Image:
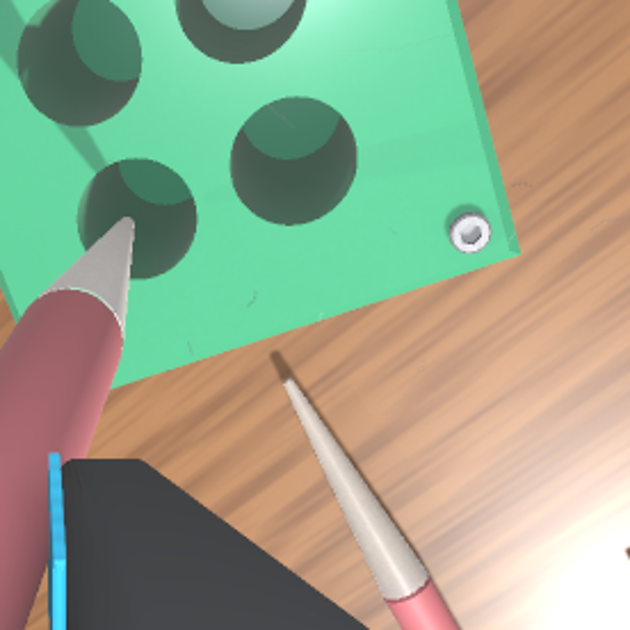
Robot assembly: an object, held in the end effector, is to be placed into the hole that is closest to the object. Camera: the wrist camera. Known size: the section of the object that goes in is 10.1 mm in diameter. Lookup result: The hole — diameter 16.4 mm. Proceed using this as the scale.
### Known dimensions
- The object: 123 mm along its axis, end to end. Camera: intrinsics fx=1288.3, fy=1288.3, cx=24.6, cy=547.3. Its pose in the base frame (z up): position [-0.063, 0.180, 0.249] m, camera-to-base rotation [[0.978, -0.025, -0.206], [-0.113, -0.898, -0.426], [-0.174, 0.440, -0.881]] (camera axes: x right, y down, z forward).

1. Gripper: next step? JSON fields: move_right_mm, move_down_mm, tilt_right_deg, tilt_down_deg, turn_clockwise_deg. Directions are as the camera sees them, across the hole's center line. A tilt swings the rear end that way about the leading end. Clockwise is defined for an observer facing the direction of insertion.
{"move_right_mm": 0.6, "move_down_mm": 0.9, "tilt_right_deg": 0, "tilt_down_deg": 0, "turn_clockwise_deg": 0}
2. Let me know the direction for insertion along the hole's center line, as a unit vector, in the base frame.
[0.00, 0.00, -1.00]
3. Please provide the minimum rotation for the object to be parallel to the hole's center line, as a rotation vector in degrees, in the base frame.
[0, 0, 0]
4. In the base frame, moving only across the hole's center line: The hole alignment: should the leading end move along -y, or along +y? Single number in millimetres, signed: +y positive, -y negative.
-1.0
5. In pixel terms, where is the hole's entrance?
[136, 220]
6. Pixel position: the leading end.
[126, 224]
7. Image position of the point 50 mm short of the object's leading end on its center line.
[71, 337]
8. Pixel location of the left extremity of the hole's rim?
[76, 217]
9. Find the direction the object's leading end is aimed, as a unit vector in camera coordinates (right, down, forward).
[0.18, -0.44, 0.88]
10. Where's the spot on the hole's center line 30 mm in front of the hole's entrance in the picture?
[110, 276]
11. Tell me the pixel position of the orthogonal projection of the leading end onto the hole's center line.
[131, 232]
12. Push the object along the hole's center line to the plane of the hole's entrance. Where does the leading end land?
[132, 212]
